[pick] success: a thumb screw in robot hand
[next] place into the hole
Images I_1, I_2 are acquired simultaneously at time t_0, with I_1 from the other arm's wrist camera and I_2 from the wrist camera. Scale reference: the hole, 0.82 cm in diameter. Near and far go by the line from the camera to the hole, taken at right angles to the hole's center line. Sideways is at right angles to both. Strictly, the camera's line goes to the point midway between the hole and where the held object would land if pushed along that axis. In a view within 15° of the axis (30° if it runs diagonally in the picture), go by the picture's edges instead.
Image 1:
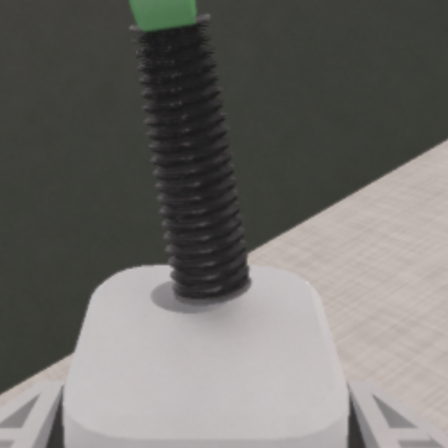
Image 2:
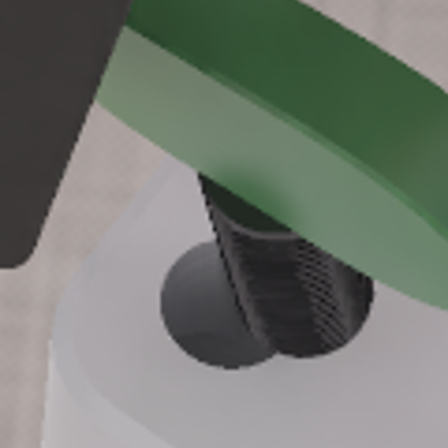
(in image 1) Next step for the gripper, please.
Swing the thumb screw's rear end 8.8 deg right and 5.3 deg toward the camera, pivoting on its tip. Move the thumb screw 2.3 mm left and 3.5 mm away from the camera. Then slide it straight in.
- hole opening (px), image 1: (190, 294)
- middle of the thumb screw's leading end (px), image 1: (213, 291)
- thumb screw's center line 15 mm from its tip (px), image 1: (189, 141)
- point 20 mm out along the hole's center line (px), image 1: (189, 104)
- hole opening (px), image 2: (229, 303)
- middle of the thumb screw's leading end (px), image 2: (304, 295)
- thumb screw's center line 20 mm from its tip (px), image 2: (285, 201)
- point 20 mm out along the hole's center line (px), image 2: (264, 184)
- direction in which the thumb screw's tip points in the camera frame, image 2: [0.29, 0.24, 0.93]
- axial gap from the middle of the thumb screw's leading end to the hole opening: 2.1 mm
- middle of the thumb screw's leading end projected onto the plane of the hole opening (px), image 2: (300, 306)
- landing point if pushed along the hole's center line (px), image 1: (213, 310)

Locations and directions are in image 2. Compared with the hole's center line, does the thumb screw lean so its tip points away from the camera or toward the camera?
away
